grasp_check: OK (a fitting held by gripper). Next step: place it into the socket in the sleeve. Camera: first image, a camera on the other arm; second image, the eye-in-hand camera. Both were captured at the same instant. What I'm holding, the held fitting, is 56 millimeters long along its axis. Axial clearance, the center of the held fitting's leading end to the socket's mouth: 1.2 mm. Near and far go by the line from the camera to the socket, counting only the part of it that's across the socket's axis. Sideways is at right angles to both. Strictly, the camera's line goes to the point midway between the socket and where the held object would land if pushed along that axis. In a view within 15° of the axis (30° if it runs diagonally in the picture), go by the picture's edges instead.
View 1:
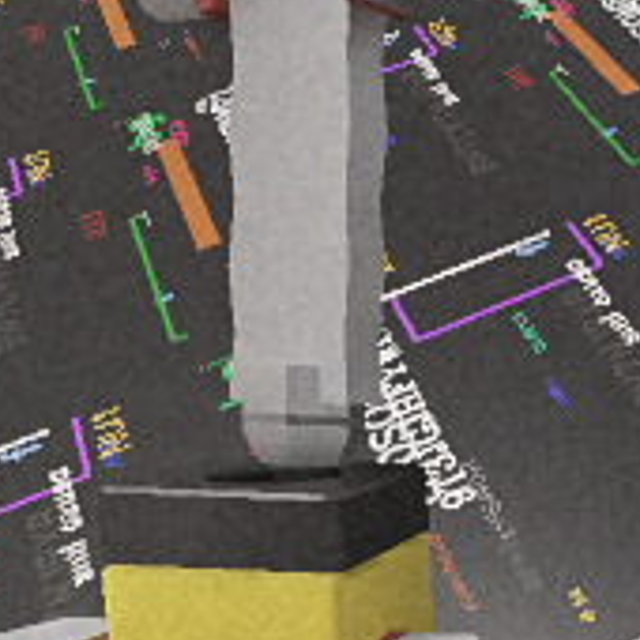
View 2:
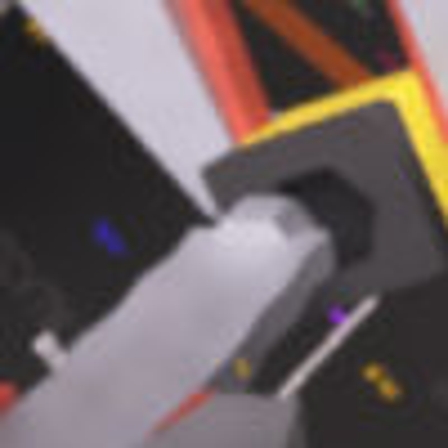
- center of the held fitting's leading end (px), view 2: (284, 225)
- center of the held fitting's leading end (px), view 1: (305, 463)
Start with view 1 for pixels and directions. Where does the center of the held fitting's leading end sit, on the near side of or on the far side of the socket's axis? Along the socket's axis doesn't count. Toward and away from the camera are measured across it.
near side
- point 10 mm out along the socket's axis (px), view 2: (285, 254)
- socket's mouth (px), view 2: (322, 222)
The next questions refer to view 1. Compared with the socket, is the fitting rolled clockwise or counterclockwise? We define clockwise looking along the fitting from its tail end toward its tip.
clockwise
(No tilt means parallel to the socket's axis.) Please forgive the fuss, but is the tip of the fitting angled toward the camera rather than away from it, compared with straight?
Yes
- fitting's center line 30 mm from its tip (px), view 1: (307, 103)
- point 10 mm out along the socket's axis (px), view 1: (266, 358)
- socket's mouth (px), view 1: (274, 473)
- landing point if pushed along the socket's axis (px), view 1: (306, 477)
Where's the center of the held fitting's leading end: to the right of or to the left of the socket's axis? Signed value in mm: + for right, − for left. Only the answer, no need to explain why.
2.5
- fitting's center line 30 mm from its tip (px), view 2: (152, 376)
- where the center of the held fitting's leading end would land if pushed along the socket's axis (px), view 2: (288, 222)
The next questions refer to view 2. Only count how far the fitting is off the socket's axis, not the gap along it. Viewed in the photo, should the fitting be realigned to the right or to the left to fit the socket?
Right
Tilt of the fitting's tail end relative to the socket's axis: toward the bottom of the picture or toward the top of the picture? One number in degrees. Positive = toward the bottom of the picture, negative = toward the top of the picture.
6
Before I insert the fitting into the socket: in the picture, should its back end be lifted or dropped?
Lifted
